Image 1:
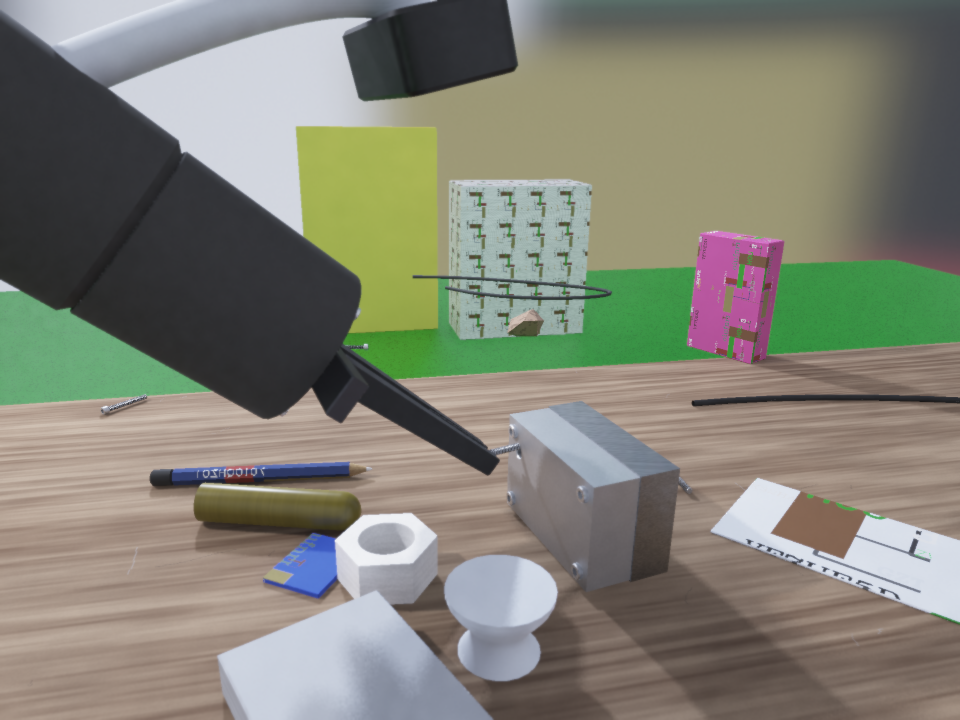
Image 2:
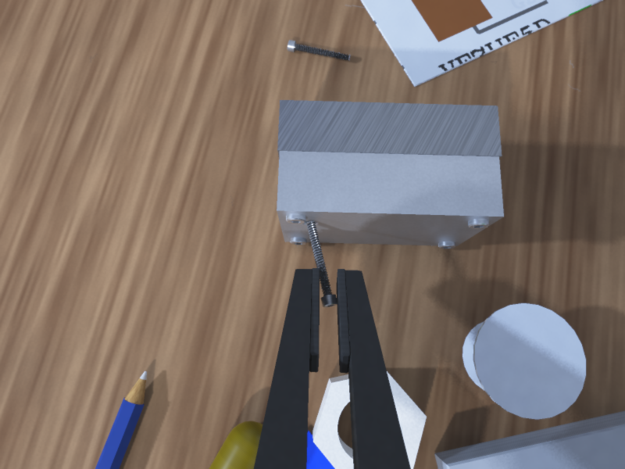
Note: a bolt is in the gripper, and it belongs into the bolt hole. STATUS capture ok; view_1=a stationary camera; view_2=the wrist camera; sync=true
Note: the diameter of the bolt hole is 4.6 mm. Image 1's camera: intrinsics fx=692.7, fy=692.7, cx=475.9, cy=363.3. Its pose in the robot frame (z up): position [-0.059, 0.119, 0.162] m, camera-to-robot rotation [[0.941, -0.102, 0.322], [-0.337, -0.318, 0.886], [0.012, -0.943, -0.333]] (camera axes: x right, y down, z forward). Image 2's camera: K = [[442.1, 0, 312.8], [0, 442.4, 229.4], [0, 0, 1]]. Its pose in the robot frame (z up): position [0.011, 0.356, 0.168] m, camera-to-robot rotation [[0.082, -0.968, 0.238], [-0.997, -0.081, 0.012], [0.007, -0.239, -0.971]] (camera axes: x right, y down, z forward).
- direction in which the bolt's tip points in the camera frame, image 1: [0.79, -0.11, 0.60]
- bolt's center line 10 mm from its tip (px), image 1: (499, 450)
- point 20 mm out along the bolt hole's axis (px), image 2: (308, 285)
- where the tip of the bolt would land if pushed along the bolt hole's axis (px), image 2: (310, 220)
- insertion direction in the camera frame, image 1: [0.92, -0.12, 0.37]
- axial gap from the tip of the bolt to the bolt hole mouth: 0.5 mm
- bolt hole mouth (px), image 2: (310, 223)
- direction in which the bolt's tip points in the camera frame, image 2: [-0.22, -0.92, 0.31]
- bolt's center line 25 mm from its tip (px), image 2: (328, 299)

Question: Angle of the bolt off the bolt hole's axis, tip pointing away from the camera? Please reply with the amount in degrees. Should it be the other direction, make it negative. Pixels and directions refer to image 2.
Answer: 5

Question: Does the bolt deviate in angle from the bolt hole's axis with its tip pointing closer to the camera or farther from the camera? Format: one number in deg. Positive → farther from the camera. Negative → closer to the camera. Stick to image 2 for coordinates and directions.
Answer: 5
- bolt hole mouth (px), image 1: (518, 452)
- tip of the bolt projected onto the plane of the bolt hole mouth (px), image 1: (519, 446)

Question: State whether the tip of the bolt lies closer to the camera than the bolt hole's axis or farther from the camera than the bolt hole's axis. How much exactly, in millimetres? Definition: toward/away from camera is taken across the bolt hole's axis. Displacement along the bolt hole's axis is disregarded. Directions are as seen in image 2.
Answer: closer, 3.1 mm

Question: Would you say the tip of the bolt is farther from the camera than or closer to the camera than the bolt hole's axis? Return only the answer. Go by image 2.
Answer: closer
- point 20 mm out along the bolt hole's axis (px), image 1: (474, 460)
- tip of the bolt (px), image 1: (518, 446)

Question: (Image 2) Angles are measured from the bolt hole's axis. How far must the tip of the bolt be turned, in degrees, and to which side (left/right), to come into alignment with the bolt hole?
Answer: 14 degrees, right

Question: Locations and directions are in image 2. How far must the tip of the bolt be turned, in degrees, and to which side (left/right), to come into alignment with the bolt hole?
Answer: 14 degrees, right
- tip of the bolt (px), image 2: (310, 222)

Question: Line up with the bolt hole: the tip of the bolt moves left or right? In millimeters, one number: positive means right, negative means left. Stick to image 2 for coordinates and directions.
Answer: -0.1
